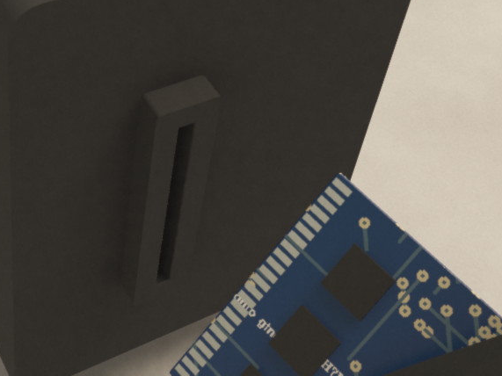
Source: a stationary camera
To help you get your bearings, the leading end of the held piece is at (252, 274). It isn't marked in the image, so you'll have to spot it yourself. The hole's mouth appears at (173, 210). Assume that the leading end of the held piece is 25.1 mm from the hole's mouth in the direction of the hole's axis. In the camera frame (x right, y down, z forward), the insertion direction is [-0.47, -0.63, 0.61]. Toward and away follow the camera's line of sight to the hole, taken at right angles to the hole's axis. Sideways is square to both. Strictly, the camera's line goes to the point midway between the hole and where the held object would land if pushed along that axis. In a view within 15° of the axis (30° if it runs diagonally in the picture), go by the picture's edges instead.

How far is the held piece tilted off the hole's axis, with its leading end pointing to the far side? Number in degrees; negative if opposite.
-13
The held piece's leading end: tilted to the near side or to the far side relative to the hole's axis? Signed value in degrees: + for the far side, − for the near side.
-13
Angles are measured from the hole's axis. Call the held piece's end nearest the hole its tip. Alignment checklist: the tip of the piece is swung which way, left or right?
left
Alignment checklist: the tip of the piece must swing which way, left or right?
right
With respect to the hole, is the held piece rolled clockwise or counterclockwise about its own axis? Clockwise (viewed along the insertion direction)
clockwise
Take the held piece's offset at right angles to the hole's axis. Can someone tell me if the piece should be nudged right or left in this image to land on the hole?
It should be nudged left.
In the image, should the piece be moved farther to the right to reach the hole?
No
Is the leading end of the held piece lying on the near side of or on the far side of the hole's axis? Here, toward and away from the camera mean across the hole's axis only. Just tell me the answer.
near side
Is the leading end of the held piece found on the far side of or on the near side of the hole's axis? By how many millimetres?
9 mm to the near side
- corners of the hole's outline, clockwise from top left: (179, 128), (195, 122), (169, 279), (155, 285)
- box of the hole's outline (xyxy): [155, 122, 195, 285]
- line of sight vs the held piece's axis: 78 degrees
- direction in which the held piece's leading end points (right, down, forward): [-0.67, -0.62, 0.41]
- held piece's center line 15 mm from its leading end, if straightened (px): (300, 343)
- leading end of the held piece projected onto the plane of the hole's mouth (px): (182, 173)
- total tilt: 16 degrees
